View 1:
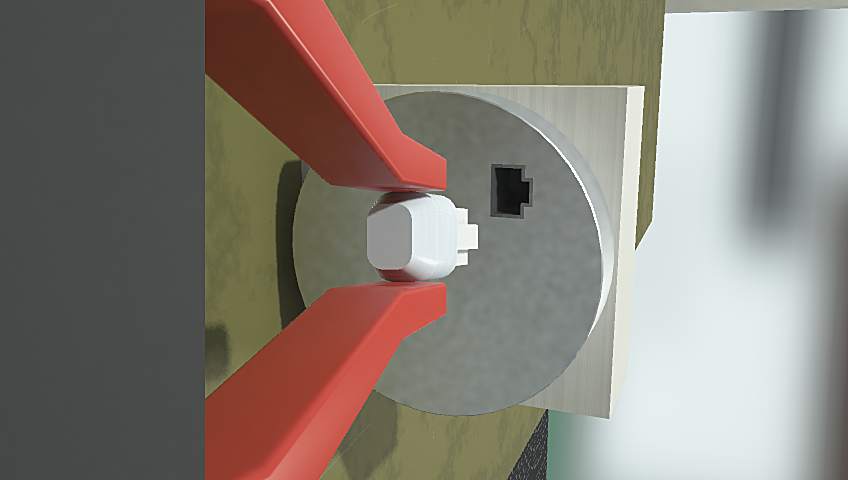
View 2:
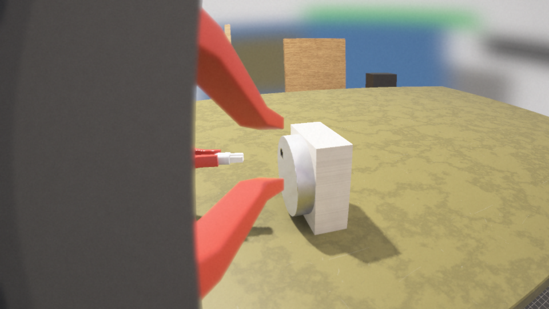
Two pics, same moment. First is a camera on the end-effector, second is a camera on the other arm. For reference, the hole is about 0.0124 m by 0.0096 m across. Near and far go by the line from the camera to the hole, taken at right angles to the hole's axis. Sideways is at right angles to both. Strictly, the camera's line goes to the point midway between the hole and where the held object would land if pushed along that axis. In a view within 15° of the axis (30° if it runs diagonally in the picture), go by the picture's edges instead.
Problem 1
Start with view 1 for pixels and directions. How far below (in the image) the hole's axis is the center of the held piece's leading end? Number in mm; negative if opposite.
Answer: 3.6

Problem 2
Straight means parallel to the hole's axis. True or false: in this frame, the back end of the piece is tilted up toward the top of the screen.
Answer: True

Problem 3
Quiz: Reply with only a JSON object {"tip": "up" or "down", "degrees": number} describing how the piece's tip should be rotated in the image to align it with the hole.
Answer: {"tip": "up", "degrees": 9}

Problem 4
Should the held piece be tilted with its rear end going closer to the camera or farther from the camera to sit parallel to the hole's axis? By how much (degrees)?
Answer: 7° farther

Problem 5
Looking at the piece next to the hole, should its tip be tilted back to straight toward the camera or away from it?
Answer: Its tip should be tilted back toward the camera.

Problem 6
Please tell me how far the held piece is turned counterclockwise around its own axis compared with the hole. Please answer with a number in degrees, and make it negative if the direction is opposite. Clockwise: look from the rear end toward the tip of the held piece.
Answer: 4

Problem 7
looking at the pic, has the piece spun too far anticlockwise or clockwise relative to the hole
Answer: anticlockwise
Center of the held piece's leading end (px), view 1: (453, 236)
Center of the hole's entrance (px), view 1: (507, 191)
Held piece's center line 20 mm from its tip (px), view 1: (420, 236)
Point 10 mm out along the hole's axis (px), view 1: (496, 196)
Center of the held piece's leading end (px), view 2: (243, 158)
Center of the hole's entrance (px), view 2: (281, 153)
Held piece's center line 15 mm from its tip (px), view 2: (230, 158)
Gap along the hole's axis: 46.1 mm
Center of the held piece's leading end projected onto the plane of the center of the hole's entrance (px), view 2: (282, 153)
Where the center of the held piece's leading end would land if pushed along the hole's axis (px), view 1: (512, 204)

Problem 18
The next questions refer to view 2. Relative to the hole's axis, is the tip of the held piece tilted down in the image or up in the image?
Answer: Down

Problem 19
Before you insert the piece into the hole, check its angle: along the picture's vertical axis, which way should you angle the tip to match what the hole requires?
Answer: Up
